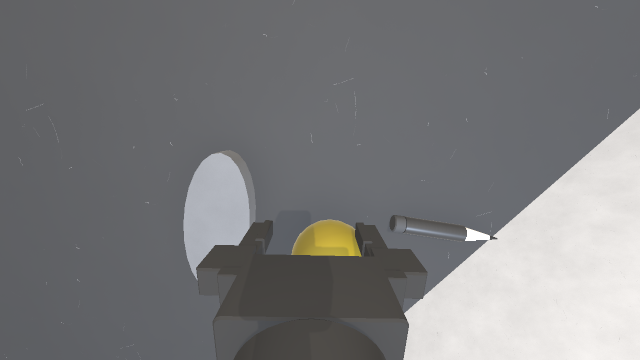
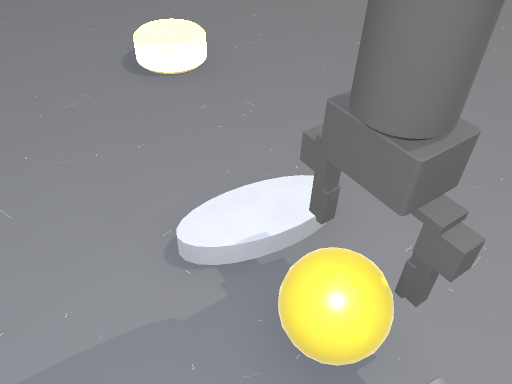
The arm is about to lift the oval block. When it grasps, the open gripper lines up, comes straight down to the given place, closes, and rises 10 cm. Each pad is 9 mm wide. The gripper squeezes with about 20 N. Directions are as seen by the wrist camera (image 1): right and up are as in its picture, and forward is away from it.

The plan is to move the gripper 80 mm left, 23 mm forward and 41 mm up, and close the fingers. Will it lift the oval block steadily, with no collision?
Yes

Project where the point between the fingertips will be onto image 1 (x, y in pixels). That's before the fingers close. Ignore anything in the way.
(222, 174)

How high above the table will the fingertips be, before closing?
9 mm

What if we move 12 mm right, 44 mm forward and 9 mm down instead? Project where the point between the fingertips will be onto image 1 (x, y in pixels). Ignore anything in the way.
(328, 227)
